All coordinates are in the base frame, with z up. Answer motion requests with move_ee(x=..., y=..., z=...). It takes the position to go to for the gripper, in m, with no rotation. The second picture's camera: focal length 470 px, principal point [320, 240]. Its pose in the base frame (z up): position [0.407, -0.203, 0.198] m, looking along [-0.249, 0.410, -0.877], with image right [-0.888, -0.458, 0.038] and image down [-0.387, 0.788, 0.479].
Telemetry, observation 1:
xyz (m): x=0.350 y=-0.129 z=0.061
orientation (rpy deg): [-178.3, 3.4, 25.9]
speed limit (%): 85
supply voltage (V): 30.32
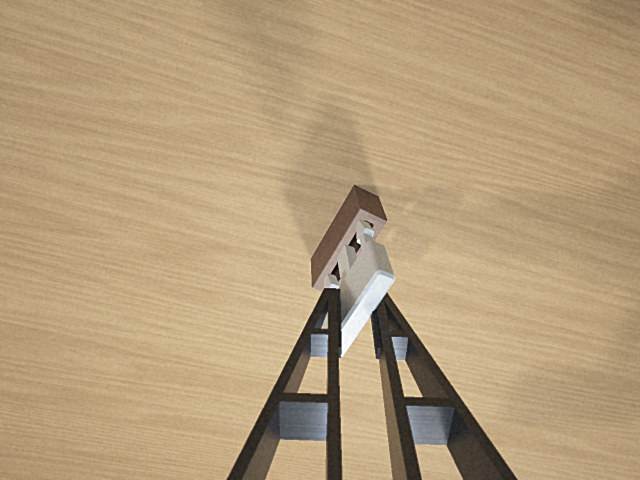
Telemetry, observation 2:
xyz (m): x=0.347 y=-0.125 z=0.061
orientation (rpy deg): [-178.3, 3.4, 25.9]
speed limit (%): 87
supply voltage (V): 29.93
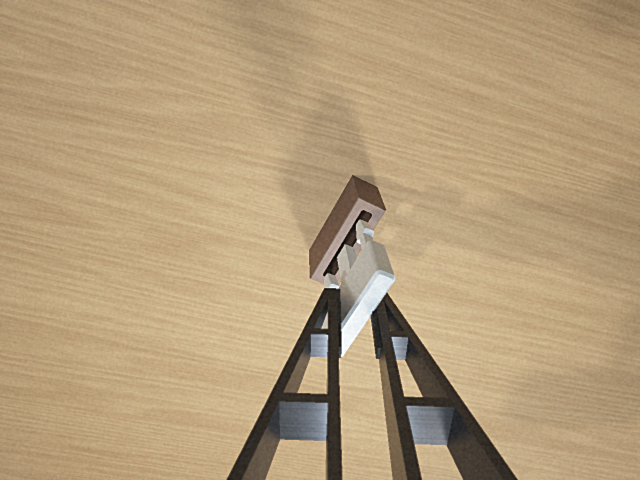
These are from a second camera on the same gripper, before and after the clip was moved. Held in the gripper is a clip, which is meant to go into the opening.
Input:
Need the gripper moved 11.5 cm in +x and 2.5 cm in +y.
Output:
move_ee(x=0.462, y=-0.100, z=0.061)
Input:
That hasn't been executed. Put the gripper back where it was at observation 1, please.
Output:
move_ee(x=0.350, y=-0.129, z=0.061)
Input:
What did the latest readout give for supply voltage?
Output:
29.93 V
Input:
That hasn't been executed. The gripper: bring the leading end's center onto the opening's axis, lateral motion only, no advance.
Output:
move_ee(x=0.345, y=-0.124, z=0.061)
